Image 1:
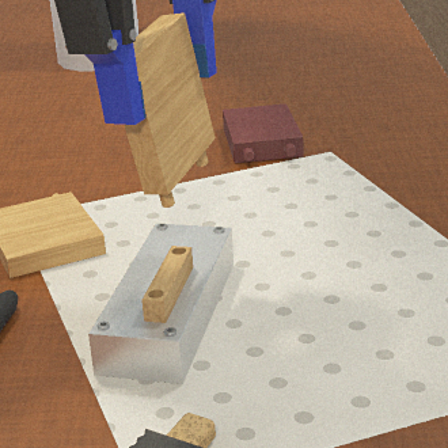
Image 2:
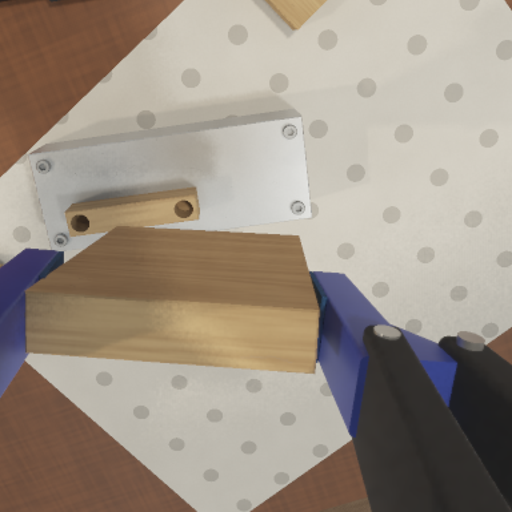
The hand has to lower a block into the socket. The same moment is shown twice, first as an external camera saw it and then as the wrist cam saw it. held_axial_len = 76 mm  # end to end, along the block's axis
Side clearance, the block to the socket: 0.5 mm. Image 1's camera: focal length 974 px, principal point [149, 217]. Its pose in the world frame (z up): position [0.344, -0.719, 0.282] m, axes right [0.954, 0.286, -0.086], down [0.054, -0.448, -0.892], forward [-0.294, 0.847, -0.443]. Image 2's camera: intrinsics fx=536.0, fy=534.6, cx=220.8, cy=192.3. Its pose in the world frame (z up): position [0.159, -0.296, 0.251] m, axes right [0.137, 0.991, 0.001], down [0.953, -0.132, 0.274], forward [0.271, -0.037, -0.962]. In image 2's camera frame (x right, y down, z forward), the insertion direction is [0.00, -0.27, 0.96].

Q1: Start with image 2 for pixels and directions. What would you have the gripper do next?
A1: Swing the block's back end 7 degrees right and 6 degrees away from the camera, pivoting on its tip. Twist it 10 degrees counterclockwise, as seen from its back end. Move the block 29 mm left and 10 mm away from the camera. Then push it straight in.
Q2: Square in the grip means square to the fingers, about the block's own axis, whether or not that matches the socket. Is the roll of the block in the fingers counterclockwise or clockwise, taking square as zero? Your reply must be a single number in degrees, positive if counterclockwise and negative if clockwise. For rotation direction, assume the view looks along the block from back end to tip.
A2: 3
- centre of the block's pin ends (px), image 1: [186, 184]
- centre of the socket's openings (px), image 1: [167, 271]
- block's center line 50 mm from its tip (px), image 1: [160, 89]
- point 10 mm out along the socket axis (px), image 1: [166, 253]
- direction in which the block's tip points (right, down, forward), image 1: [0.25, 0.86, 0.45]
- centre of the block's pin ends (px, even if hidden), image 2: [210, 242]
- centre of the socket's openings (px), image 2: [131, 216]
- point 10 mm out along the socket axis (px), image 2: [127, 224]
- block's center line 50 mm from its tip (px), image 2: [187, 290]
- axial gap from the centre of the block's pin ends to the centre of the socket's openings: 31 mm
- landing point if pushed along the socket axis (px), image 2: [211, 213]
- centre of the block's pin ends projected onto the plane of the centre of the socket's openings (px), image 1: [190, 241]
